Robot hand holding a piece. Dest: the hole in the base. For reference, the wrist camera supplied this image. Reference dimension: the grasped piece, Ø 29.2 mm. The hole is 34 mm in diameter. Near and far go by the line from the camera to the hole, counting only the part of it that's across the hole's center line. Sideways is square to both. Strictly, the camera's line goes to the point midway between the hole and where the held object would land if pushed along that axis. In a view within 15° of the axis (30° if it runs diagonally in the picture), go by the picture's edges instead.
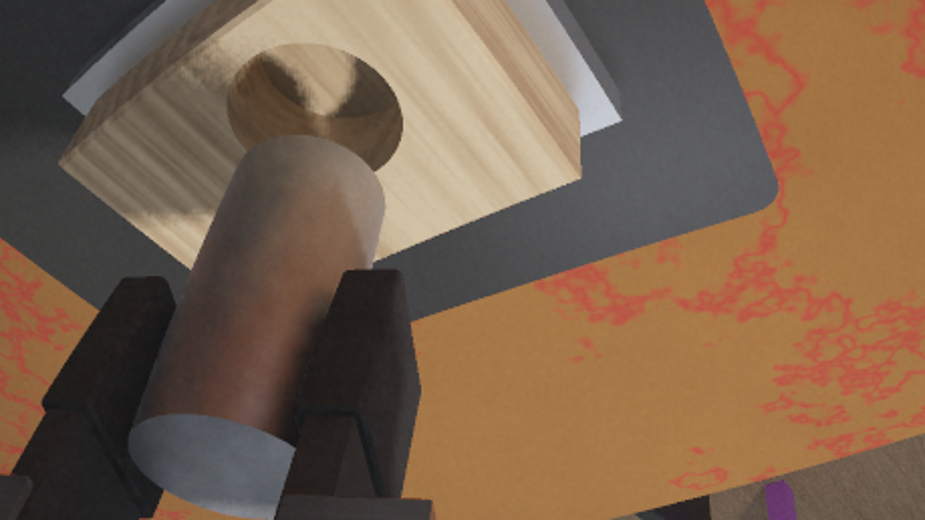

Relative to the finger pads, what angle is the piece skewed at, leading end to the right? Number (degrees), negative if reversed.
0

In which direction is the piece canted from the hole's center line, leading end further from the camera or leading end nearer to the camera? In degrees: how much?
4 deg further

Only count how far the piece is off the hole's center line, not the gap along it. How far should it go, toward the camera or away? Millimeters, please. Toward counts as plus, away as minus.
+8.6 mm

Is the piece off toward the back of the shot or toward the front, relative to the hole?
Toward the back

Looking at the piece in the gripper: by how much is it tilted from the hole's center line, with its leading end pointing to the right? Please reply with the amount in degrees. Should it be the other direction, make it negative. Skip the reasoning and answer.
2

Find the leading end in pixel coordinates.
(308, 198)

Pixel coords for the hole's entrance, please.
(313, 118)

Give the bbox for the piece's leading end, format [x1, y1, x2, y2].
[233, 134, 385, 254]

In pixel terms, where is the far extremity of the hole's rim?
(293, 179)

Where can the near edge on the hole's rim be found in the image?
(337, 48)

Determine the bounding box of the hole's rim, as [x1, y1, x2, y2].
[227, 43, 403, 184]

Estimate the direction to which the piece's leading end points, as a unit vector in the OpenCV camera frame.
[0.01, -0.80, 0.60]

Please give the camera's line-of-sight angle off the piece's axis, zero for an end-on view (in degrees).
43

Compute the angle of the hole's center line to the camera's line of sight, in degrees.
41

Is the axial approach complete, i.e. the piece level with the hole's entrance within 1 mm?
No

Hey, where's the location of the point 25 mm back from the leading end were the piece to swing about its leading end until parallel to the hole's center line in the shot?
(276, 306)

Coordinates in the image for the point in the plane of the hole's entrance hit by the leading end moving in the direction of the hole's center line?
(321, 156)

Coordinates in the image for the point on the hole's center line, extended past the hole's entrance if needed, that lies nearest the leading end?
(298, 160)

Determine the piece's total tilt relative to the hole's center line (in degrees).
4
